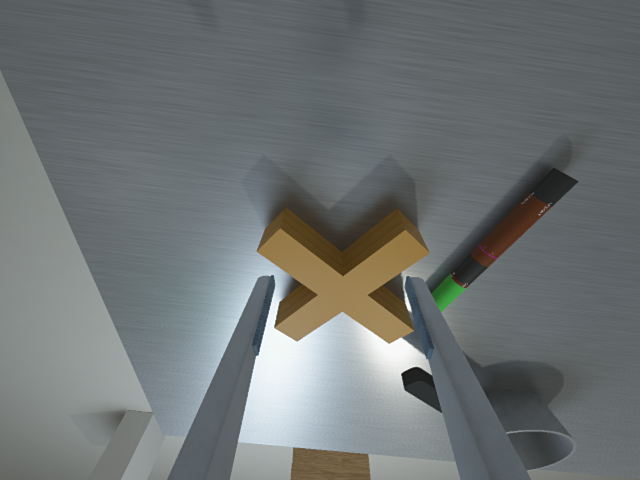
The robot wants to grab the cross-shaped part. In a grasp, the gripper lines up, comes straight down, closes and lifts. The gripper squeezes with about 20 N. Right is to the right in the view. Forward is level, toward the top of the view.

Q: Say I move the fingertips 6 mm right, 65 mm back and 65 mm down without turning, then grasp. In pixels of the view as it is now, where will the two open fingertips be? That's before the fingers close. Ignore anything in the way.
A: (302, 285) and (381, 286)

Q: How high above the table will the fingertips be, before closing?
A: 13 mm

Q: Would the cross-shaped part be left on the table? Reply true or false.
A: false
